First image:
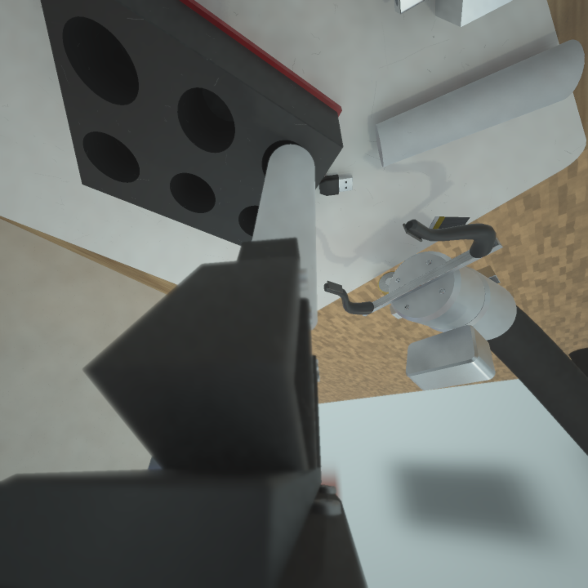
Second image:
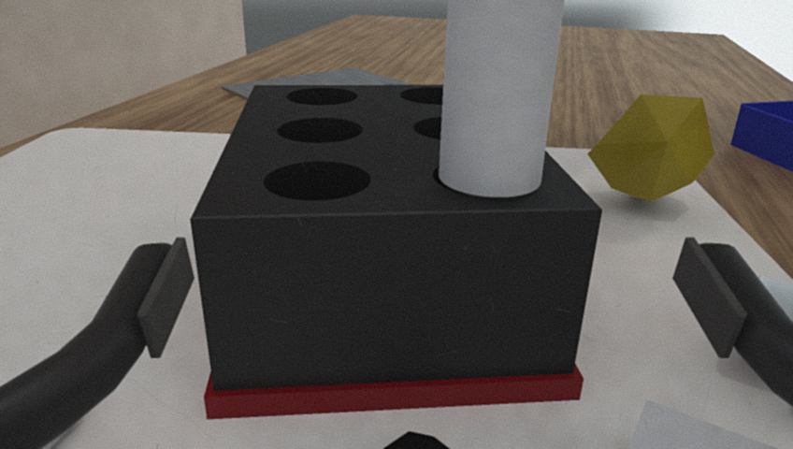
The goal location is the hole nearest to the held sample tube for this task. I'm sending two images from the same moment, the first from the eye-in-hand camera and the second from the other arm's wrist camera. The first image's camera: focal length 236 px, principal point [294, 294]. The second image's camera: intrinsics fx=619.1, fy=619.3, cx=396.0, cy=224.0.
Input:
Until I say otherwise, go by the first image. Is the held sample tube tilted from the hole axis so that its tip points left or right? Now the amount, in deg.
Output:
0 degrees

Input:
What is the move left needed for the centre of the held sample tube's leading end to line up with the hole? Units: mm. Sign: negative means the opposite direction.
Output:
3

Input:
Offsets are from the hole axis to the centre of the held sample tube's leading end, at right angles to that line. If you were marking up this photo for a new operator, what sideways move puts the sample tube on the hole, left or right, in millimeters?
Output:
Left, 3 mm

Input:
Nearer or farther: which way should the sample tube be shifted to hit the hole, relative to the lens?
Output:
Nearer

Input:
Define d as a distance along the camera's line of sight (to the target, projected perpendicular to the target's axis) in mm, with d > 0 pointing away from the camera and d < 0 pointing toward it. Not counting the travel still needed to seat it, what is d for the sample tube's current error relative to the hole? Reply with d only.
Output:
1
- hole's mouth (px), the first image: [286, 167]
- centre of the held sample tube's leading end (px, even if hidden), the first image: [291, 169]
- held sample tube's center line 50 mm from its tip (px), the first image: [286, 220]
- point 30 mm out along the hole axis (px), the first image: [282, 195]
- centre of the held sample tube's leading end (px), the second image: [489, 180]
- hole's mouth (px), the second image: [484, 176]
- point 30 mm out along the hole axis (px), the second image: [493, 72]
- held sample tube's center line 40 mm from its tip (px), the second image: [502, 35]
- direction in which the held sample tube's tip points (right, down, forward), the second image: [-0.02, 0.90, 0.43]
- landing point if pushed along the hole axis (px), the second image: [489, 180]
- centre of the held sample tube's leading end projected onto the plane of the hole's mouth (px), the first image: [291, 168]
